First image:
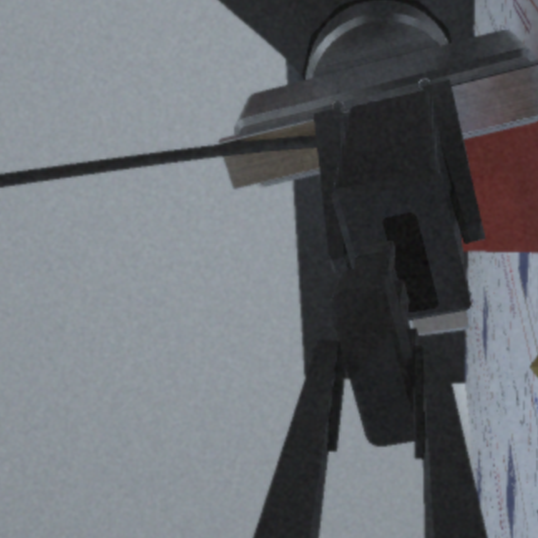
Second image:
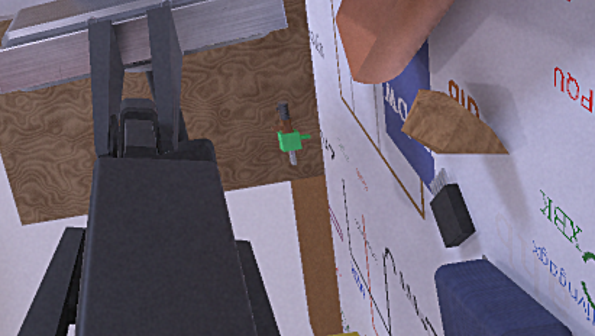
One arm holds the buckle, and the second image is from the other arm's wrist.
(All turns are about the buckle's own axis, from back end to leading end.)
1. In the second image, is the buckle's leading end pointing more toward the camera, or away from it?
Toward

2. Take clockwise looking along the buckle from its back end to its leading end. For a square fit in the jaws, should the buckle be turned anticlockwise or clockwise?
Clockwise

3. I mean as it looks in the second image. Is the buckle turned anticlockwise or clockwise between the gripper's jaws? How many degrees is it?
Clockwise, 17 degrees
